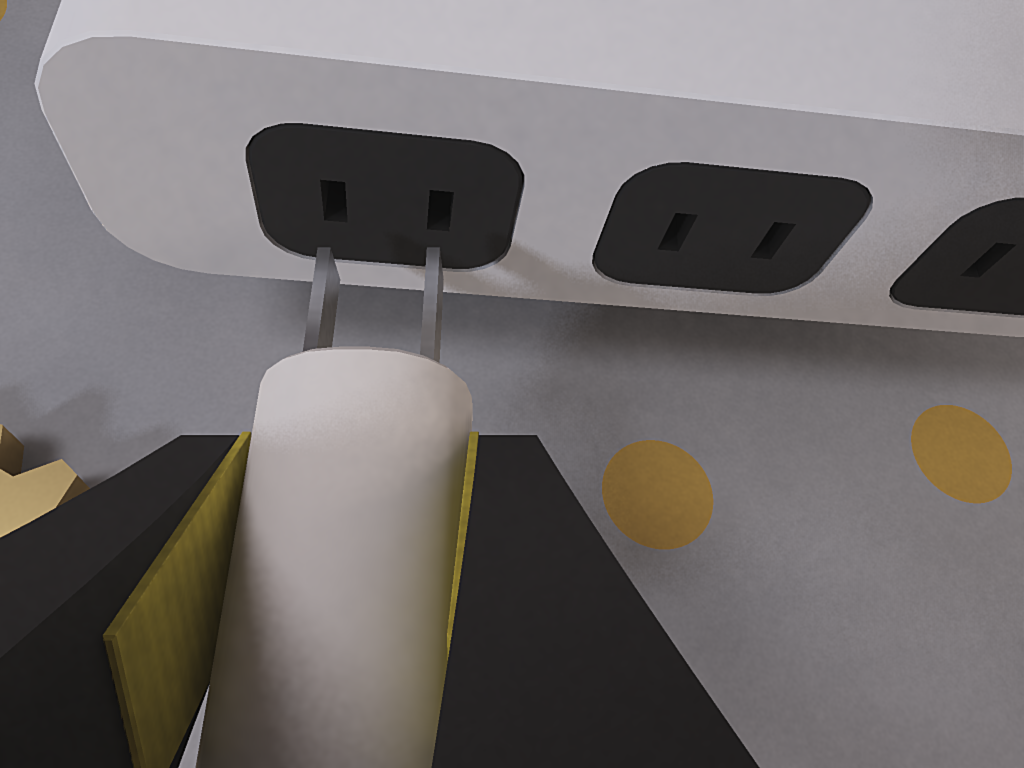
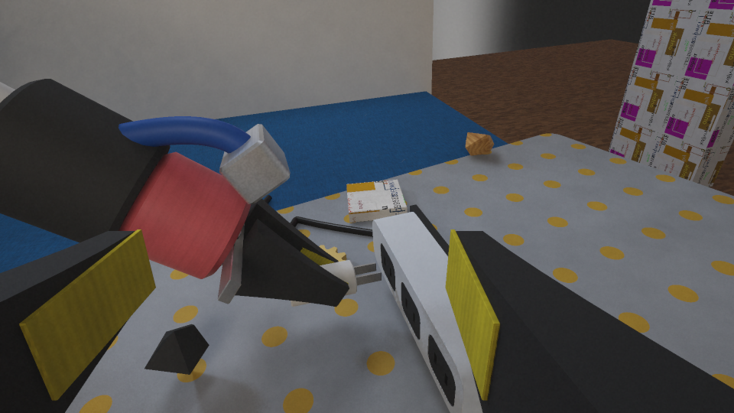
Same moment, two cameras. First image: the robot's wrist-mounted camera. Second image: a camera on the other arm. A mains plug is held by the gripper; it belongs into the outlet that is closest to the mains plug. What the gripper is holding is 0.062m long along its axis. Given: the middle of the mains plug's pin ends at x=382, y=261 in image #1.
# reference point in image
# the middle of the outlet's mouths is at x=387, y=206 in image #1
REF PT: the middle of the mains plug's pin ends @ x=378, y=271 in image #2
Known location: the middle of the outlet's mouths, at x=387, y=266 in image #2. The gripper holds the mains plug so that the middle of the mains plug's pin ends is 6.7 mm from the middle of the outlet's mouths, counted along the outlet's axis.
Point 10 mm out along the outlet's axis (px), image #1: x=381, y=275
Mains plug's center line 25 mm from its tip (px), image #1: x=364, y=452
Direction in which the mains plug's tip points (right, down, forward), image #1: [0.00, -0.87, 0.49]
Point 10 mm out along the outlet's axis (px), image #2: x=373, y=270
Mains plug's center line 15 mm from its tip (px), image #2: x=357, y=275
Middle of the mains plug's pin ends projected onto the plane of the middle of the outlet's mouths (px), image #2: x=387, y=268
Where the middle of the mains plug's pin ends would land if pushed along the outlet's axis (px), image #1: x=386, y=216

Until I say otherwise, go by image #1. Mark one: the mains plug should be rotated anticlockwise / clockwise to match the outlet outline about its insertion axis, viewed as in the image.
clockwise

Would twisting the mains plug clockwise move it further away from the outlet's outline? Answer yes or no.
No

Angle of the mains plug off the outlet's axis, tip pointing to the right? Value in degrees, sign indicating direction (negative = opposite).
0

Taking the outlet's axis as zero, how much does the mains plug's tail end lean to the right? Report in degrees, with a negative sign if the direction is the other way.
0

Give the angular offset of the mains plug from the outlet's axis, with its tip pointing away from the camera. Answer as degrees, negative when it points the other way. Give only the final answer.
2

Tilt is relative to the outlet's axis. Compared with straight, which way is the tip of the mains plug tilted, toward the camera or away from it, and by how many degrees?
Away from the camera, 2°

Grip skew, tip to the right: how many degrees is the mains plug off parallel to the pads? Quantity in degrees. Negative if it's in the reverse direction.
0

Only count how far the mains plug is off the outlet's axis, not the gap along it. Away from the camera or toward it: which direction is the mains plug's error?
Away from the camera.

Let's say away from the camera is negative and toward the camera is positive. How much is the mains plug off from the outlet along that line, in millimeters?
-2.0 mm

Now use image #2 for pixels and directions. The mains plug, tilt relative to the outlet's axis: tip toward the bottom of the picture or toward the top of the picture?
Down

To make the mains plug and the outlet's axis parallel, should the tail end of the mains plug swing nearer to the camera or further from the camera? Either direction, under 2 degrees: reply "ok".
ok

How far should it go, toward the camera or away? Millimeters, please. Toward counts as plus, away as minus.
+1.4 mm
